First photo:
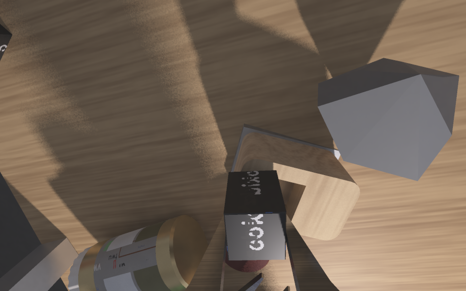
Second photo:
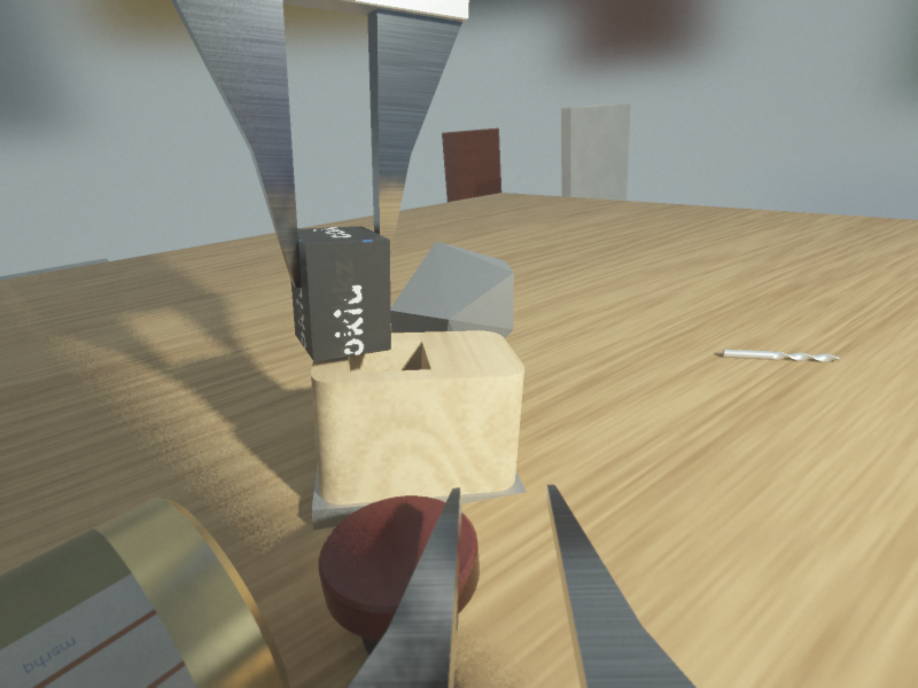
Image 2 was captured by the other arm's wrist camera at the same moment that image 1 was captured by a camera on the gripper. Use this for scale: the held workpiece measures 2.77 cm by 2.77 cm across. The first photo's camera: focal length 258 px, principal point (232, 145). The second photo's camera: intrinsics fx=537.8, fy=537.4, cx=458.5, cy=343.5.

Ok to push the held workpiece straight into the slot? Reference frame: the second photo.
Not yet. Turn the held workpiece 18 degrees clockwise, as seen from its rear end. Move the held workpiece 16 mm right and 4 mm towards the camera. Then guide it straight in.
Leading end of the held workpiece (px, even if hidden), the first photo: (253, 191)
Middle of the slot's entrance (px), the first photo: (276, 199)
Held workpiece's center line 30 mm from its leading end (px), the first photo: (255, 223)
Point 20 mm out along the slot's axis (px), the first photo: (280, 220)
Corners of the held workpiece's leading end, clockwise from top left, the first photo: (229, 172), (275, 170), (275, 208), (232, 210)
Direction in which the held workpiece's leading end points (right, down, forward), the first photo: [0.04, -0.38, 0.92]
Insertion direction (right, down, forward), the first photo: [0.04, -0.38, 0.92]
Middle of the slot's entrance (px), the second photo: (387, 355)
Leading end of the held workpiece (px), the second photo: (342, 343)
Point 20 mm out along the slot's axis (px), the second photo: (387, 303)
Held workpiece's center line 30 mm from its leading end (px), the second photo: (338, 262)
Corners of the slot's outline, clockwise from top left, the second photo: (348, 343), (422, 340), (431, 369), (347, 372)
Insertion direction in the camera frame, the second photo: [-0.03, 0.93, 0.36]
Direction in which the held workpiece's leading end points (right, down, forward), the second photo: [-0.03, 0.93, 0.36]
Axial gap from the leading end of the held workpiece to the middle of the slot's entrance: 4 mm
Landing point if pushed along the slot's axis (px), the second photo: (342, 352)
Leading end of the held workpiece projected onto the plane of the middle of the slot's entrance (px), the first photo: (253, 187)

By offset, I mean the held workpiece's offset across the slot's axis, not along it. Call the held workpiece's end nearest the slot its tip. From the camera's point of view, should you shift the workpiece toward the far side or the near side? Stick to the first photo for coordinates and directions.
The far side

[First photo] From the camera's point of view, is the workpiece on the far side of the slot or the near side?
The near side
